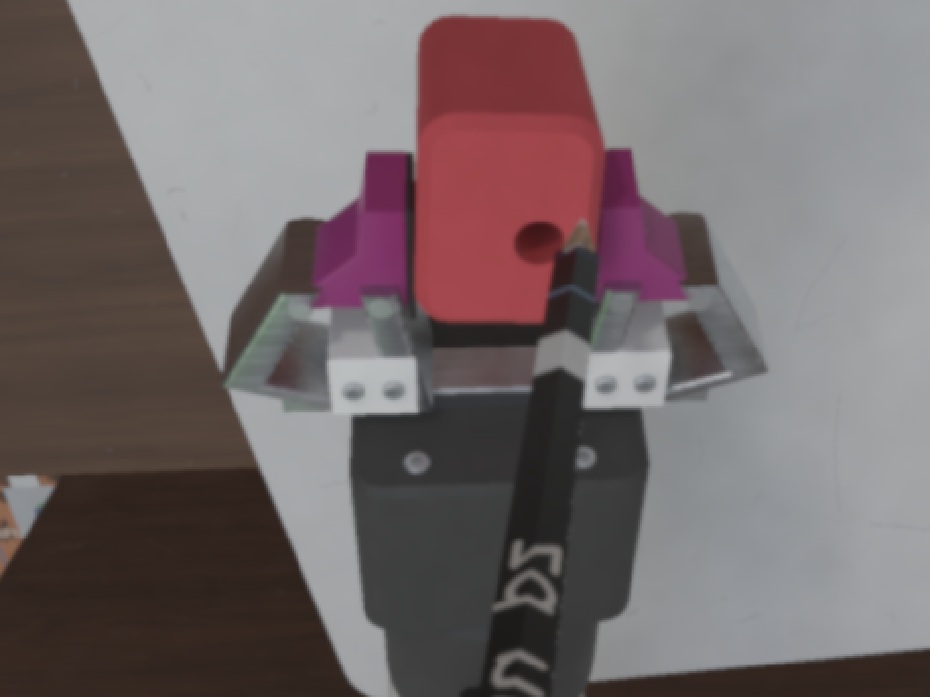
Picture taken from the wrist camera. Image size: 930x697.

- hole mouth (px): [539, 243]
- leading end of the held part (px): [582, 220]
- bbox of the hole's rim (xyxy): [513, 221, 564, 264]
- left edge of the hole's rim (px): [514, 247]
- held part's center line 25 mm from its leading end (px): [571, 300]
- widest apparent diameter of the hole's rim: 51 px
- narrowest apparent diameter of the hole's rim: 43 px
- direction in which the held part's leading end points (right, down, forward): [0.08, -0.48, 0.87]
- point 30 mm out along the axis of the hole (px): [554, 342]
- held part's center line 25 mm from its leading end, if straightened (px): [600, 302]
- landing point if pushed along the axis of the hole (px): [579, 206]
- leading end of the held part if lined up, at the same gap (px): [541, 258]
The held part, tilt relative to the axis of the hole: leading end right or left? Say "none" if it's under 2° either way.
right
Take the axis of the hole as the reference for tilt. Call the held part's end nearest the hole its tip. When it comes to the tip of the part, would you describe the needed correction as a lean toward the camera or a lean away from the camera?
Toward
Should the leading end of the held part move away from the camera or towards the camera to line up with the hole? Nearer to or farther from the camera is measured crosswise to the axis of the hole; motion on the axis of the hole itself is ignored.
away
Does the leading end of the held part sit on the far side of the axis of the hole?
no
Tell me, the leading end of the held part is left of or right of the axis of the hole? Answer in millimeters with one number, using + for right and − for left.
8
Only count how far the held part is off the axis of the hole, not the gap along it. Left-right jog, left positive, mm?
8 mm
